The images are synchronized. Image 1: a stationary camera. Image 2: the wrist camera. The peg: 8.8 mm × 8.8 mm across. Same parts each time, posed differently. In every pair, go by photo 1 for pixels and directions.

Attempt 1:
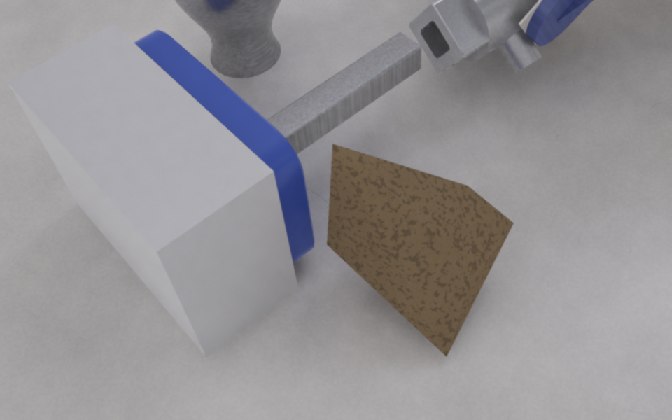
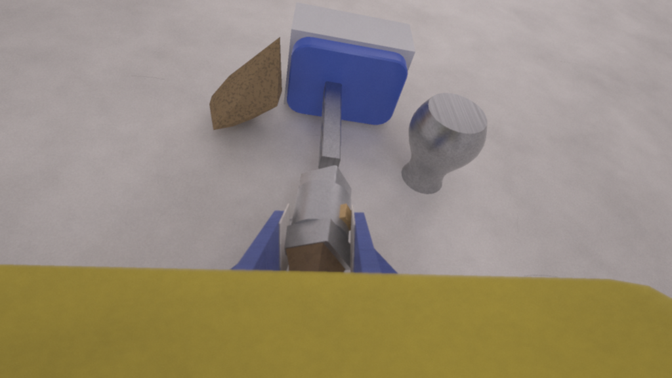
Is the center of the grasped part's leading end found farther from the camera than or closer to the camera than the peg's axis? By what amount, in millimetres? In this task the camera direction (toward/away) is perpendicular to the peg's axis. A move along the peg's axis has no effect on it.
farther, 0.8 mm
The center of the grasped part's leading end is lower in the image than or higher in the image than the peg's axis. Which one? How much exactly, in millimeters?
lower, 1.4 mm
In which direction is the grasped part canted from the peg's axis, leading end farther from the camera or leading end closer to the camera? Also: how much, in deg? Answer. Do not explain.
farther, 2°
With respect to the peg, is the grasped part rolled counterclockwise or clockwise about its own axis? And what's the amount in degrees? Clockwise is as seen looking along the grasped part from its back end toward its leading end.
counterclockwise, 35°
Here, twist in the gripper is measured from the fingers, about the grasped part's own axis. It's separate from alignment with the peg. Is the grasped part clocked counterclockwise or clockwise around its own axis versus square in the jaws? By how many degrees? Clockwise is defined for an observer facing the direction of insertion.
counterclockwise, 25°
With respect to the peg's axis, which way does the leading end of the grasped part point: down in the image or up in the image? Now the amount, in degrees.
up, 3°
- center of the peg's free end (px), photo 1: [410, 50]
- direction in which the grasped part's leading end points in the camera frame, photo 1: [-0.80, 0.52, -0.32]

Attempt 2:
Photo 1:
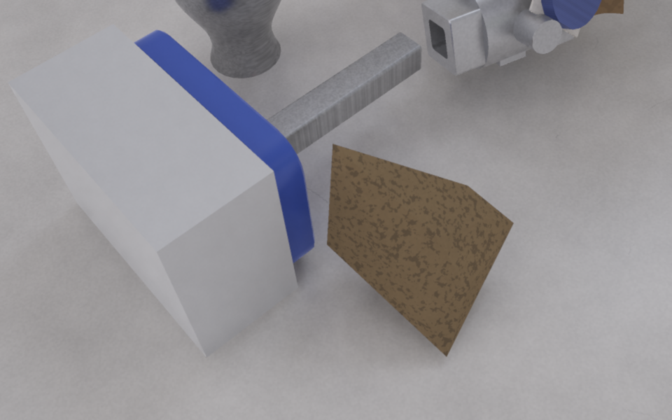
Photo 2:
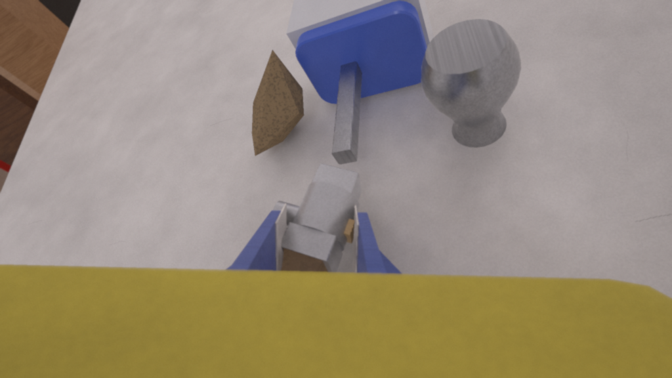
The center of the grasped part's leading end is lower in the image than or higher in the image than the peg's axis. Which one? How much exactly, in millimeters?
lower, 1.7 mm
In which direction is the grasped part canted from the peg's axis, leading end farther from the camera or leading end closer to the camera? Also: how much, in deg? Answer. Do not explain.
farther, 11°
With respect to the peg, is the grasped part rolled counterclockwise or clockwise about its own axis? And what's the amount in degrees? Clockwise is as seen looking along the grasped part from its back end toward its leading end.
clockwise, 17°
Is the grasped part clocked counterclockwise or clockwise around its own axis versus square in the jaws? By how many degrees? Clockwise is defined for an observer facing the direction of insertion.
counterclockwise, 7°
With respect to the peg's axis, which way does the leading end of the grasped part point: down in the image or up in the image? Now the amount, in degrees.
up, 13°
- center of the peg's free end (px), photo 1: [410, 50]
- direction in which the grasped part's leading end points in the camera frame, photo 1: [-0.91, 0.38, -0.19]

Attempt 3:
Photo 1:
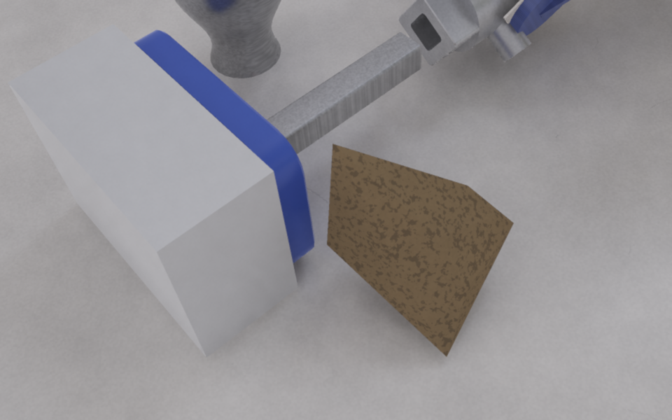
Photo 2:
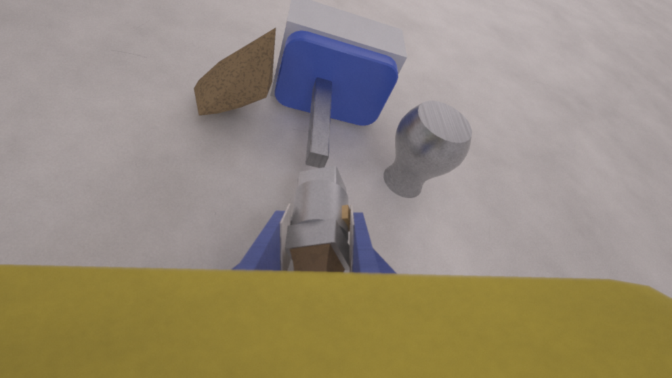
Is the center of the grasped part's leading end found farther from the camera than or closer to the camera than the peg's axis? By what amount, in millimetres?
farther, 3.5 mm
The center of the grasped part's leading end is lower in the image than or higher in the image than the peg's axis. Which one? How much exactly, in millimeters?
higher, 1.8 mm
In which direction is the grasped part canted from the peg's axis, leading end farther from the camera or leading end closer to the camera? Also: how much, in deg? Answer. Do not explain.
0°
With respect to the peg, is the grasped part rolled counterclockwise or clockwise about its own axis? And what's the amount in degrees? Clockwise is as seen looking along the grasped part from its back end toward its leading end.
counterclockwise, 34°
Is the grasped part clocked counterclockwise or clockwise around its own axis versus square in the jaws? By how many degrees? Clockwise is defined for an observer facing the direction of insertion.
counterclockwise, 17°
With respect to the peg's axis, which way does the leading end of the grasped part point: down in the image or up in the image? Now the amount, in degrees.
0°
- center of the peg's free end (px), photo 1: [410, 50]
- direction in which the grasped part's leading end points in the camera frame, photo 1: [-0.76, 0.56, -0.34]
